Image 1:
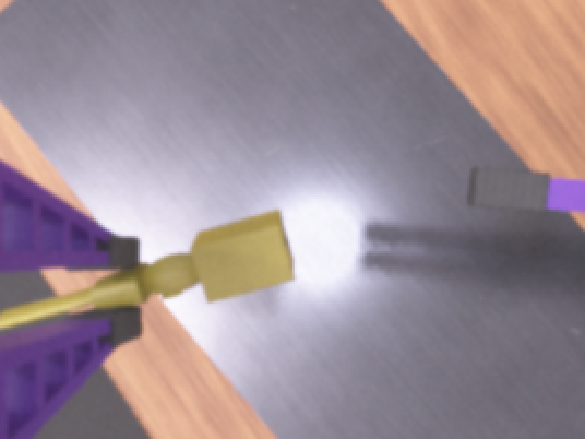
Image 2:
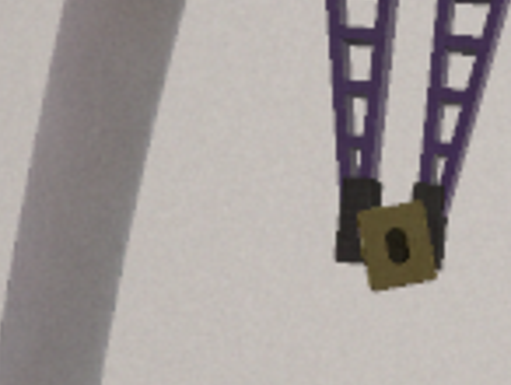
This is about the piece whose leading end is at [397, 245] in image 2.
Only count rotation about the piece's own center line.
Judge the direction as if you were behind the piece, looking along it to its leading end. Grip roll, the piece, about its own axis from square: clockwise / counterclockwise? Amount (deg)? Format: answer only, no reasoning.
clockwise, 16.6°
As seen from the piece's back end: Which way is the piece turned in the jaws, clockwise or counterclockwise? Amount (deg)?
clockwise, 16.6°
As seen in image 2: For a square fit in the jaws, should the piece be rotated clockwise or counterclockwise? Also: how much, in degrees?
clockwise, 16.6°
